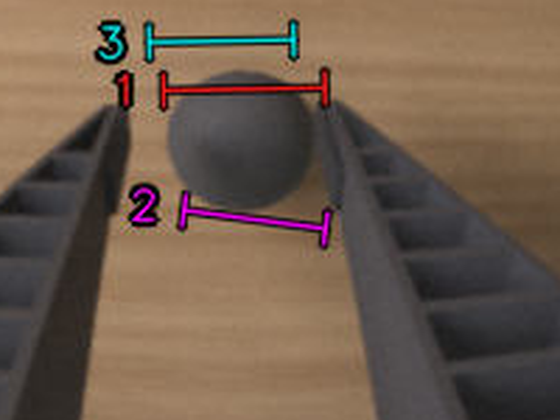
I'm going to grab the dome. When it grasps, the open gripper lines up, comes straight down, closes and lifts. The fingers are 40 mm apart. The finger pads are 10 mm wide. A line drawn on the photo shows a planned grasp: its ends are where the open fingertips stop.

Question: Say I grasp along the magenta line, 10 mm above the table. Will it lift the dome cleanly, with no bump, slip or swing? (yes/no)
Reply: no
